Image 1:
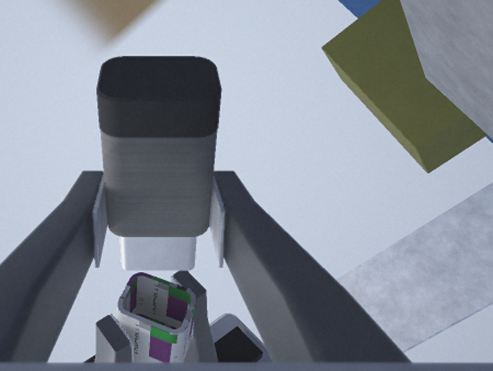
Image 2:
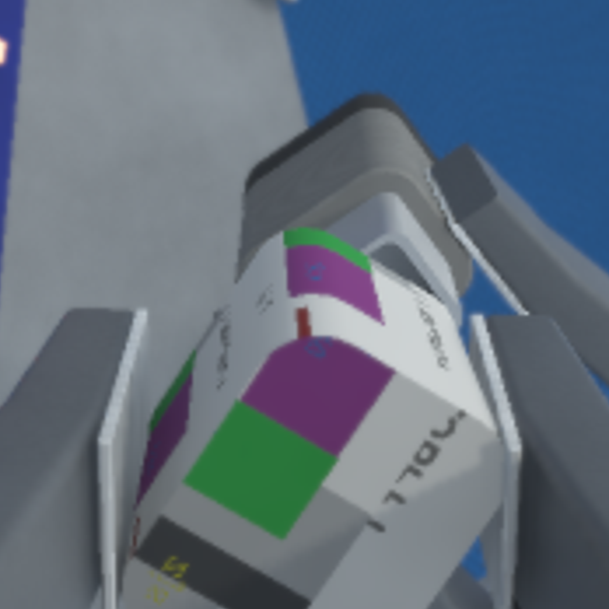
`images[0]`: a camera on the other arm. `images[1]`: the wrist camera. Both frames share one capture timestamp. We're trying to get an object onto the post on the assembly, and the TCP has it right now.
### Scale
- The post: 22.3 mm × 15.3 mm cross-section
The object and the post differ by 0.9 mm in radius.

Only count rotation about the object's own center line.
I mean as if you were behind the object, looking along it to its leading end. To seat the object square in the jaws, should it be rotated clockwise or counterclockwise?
counterclockwise
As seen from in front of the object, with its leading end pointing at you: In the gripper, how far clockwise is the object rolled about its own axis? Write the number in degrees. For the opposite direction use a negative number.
-32
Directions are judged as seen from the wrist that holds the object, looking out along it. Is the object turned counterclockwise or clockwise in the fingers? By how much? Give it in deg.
clockwise, 32°
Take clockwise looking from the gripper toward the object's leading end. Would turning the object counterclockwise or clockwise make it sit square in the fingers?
counterclockwise
